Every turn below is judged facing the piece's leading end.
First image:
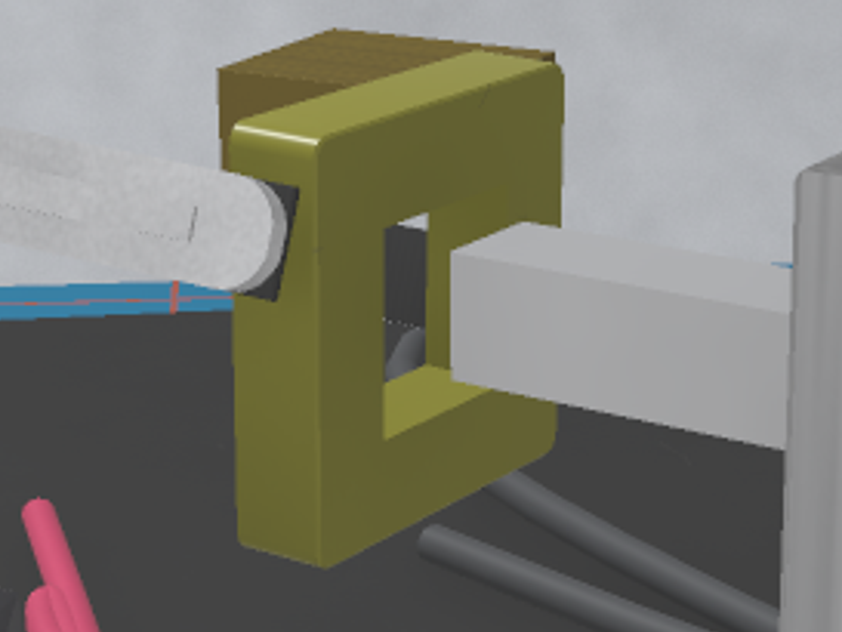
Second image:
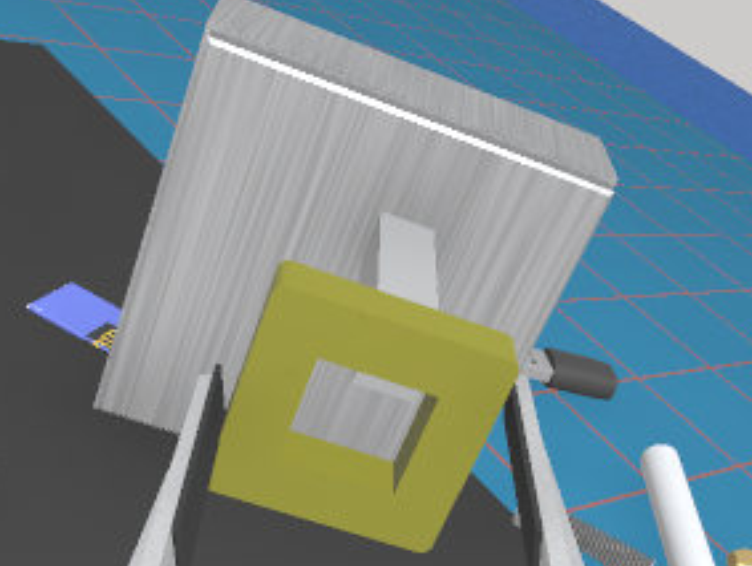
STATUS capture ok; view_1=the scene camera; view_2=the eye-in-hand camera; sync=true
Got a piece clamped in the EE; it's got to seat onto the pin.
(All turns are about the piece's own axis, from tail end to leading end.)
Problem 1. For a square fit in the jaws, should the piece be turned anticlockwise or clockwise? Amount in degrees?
21° clockwise

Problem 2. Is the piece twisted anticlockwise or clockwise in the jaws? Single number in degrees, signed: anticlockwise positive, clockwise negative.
+21
